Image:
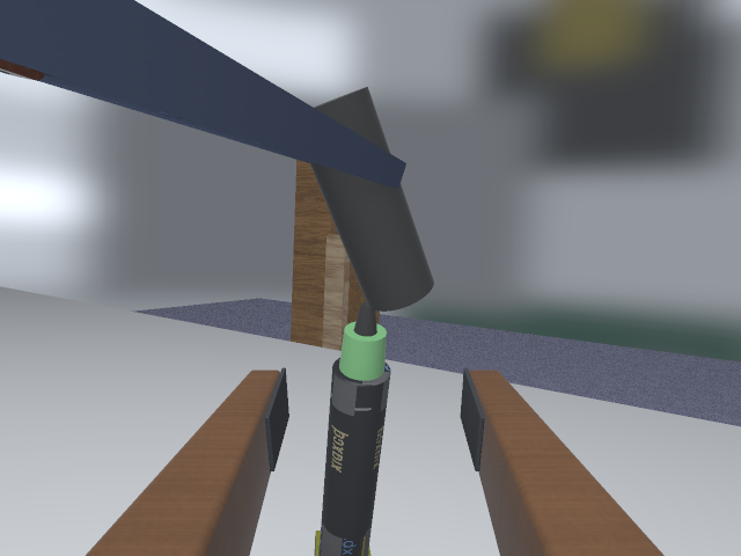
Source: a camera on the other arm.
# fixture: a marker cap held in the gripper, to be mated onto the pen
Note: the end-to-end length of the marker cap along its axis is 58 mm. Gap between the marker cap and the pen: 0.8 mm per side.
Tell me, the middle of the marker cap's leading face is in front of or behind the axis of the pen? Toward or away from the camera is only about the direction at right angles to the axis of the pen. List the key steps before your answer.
Leading end at (400, 292), pen at (368, 304)
Gap along the axis ≈ 9.9 mm
Pushed straight on, it lands at (396, 321)
Its miss has a component of 13.3 px toward the viewer
Scale that way ≈ 1.36 px/mm
Offset = 13.3 / 1.36 = 9.8 mm
Answer: in front
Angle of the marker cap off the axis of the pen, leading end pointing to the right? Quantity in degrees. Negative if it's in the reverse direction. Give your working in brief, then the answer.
Leading end at (400, 292)
50 mm back along its center line: (340, 131)
If it were straight, that would be at (422, 120)
The difference has a component of 80.0 px to the left
At about 3.78 px/mm, that's 80.0 / 3.78 = 21.2 mm
Its back end leans asin(21.2 / 50) = 25° that way, so its leading end points to the right
Answer: 25
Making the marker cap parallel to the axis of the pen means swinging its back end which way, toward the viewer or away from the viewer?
away
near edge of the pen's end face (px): (367, 308)
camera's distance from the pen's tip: 15.4 cm
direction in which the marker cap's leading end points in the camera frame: [0.34, 0.86, 0.37]
